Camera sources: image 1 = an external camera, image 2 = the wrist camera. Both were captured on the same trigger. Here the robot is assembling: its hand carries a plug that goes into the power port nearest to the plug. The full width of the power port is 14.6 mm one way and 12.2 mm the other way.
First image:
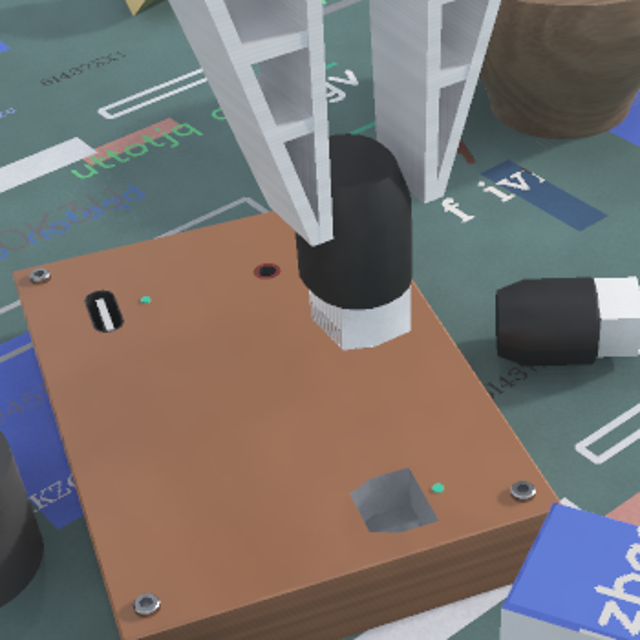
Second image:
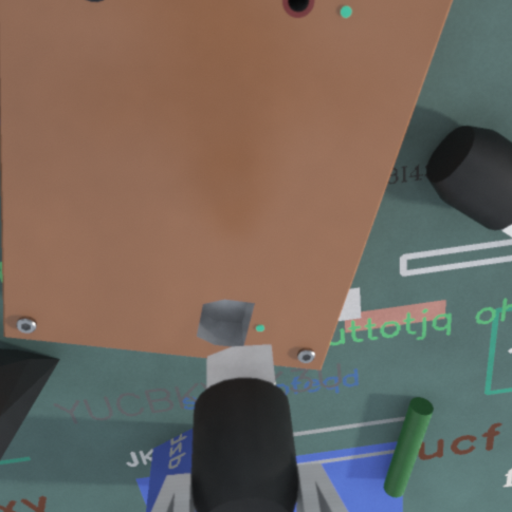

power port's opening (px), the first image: (391, 503)
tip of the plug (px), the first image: (357, 322)
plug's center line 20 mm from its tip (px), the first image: (352, 219)
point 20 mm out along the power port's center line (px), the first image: (386, 418)
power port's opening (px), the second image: (224, 323)
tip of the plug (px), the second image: (240, 372)
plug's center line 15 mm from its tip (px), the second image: (243, 439)
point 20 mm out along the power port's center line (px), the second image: (225, 384)
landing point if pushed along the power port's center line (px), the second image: (236, 278)
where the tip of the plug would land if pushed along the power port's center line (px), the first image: (367, 453)
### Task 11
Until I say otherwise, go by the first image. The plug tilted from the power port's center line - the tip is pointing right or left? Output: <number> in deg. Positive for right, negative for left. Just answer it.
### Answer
-1
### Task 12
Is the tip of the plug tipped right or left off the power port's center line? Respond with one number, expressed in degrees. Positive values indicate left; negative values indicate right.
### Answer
1
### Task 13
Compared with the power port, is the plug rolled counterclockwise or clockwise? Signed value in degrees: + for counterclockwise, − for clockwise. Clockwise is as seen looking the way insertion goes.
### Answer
13
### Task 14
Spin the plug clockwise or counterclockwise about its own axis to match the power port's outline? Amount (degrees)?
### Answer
13° clockwise
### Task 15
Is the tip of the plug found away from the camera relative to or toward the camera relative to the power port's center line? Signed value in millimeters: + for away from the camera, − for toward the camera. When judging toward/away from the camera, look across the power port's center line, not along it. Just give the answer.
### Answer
13.1
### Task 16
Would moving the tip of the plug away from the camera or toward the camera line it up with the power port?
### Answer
toward
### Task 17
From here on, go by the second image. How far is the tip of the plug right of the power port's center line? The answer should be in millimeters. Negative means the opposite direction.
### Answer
3.1
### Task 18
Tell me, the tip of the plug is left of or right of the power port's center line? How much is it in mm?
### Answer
3.1 mm right
